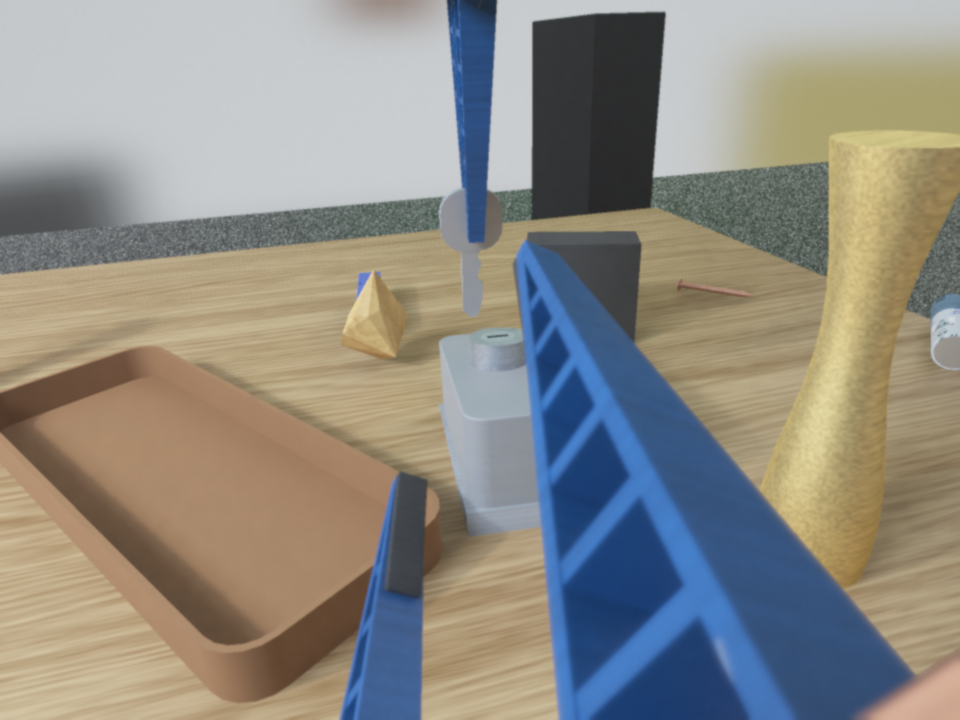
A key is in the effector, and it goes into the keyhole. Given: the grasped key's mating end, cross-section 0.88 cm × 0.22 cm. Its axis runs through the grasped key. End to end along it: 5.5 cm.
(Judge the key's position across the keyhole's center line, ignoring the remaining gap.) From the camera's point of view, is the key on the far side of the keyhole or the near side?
The near side
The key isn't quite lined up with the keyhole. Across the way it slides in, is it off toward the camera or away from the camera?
toward
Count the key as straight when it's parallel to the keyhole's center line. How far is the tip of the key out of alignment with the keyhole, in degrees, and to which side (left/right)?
2 degrees, left
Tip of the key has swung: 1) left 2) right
1
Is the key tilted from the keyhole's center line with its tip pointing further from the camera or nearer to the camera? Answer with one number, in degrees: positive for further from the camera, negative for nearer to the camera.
9
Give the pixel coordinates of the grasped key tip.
(473, 315)
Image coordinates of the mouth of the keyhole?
(497, 336)
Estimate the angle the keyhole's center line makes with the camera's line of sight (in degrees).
72
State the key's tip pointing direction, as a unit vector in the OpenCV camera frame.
[0.02, 0.87, 0.48]
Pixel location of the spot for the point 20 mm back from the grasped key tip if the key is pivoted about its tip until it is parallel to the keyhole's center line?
(470, 270)
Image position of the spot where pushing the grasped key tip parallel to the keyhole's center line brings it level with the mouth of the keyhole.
(474, 339)
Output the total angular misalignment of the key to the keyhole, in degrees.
9
